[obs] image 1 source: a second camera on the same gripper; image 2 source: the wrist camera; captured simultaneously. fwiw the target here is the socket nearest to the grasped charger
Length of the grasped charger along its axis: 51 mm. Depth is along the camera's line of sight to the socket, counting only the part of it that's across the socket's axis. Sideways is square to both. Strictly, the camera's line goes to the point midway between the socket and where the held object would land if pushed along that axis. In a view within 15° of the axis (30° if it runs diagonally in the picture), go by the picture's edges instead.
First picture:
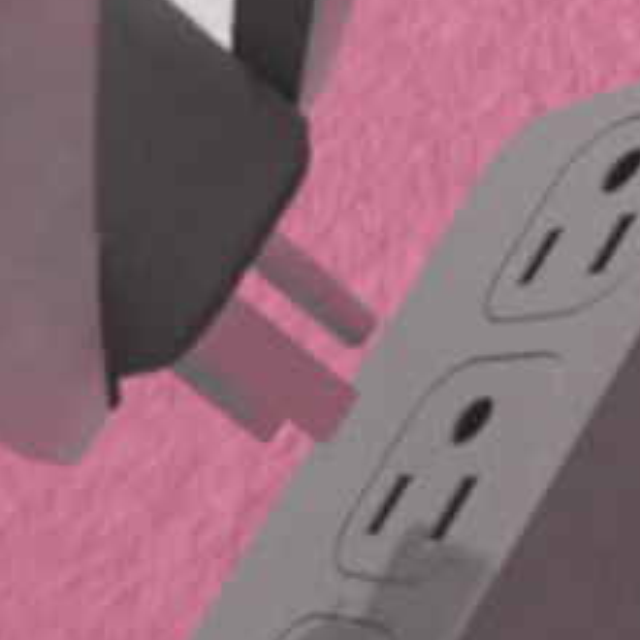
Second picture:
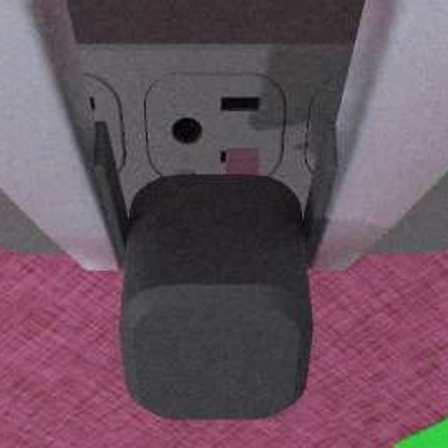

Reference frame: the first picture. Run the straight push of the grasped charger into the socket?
Yes. It's lined up and straight, so guide it straight in.
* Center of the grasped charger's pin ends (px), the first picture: x=336, y=380
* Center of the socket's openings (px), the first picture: x=443, y=466
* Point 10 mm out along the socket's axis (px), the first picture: x=376, y=411
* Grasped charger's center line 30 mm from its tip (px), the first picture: x=111, y=197
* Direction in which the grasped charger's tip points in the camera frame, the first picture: [0.76, 0.55, 0.35]
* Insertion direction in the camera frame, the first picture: [0.75, 0.56, 0.35]
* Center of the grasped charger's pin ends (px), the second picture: x=215, y=177
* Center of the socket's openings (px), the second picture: x=215, y=131
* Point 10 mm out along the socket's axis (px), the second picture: x=215, y=159
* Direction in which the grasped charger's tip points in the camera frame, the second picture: [0.00, -0.77, 0.64]
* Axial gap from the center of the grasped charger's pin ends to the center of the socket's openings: 15.5 mm
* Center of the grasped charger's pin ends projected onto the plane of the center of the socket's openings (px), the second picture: x=215, y=132
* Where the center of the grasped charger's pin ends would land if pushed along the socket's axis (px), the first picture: x=441, y=466
